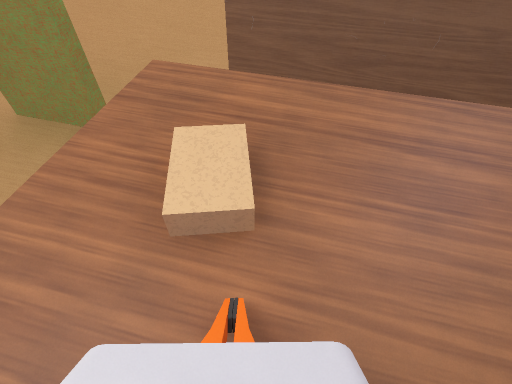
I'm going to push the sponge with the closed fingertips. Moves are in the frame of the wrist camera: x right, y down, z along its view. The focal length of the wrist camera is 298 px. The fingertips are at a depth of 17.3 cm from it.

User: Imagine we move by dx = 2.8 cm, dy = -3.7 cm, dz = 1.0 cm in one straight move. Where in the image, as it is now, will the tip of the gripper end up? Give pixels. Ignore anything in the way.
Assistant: (281, 237)

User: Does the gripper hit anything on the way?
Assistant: No

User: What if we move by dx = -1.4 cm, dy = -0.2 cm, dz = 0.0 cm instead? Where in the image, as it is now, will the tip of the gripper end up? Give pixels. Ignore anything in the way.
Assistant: (210, 300)
